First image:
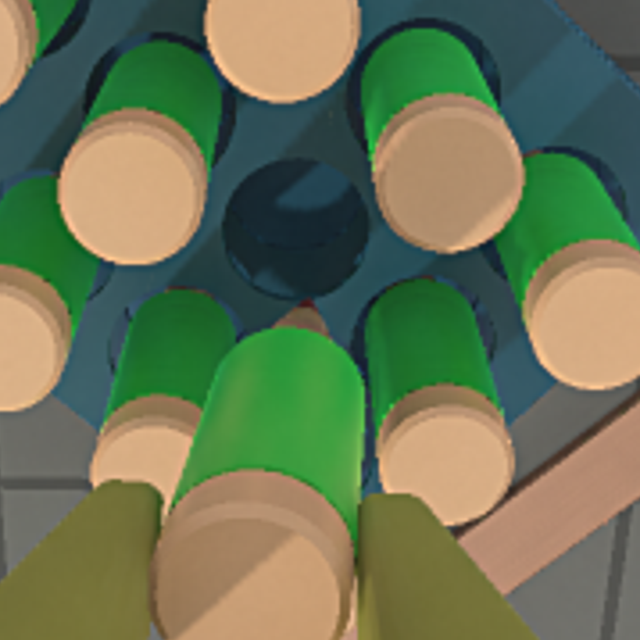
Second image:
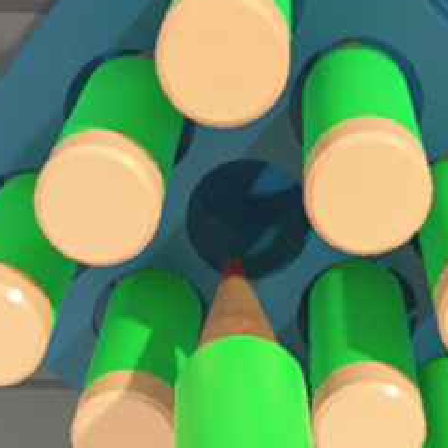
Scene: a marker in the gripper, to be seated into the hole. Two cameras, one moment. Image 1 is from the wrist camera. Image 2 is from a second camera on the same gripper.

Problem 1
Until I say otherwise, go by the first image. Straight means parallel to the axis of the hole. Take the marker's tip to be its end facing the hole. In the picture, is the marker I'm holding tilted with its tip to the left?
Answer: No

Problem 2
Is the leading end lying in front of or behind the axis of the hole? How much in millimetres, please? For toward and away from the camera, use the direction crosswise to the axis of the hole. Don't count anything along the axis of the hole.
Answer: Behind, 2.3 mm

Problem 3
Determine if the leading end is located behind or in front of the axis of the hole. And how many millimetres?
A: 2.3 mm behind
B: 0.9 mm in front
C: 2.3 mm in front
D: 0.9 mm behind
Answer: A

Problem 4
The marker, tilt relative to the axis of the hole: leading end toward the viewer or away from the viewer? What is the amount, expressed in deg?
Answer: Away, 4.0°

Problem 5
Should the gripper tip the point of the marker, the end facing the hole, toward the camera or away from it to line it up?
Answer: Toward the camera
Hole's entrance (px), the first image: (295, 231)
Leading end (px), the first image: (307, 305)
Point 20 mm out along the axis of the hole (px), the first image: (295, 276)
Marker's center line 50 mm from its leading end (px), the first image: (280, 440)
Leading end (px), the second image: (233, 264)
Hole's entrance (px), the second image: (248, 221)
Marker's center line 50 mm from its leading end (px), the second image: (243, 443)
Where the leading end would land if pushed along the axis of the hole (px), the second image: (239, 208)
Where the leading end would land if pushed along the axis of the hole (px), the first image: (306, 246)

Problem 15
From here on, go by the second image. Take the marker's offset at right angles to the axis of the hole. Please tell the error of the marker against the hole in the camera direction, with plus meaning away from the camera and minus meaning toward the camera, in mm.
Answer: -2.1 mm

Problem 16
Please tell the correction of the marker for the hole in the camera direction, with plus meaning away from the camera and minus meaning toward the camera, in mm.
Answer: +2.1 mm
